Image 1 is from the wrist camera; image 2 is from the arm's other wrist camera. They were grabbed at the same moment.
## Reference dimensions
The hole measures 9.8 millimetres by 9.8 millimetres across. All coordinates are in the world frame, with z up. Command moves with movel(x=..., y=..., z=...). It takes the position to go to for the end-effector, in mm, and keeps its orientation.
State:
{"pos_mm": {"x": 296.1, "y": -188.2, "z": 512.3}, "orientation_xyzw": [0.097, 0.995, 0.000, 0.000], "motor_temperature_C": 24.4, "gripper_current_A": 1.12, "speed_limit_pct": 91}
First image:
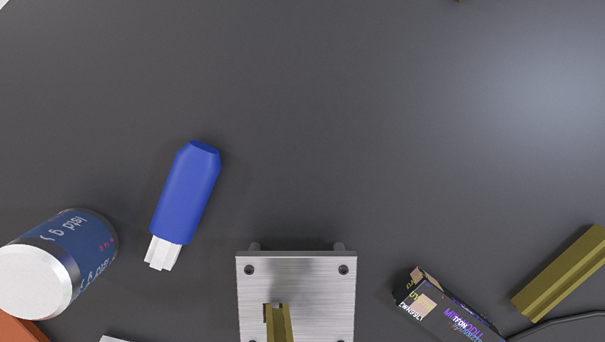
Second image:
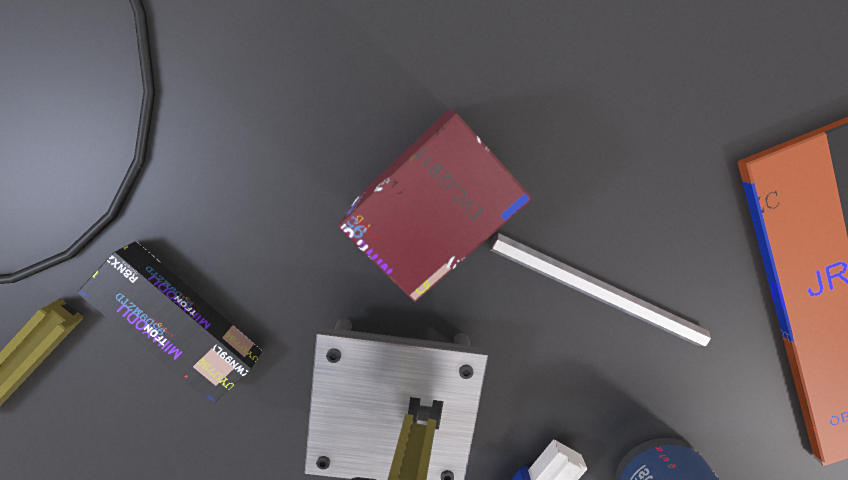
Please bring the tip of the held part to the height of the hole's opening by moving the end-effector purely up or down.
movel(x=296.1, y=-188.2, z=508.9)
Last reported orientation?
[0.097, 0.995, 0.000, 0.000]
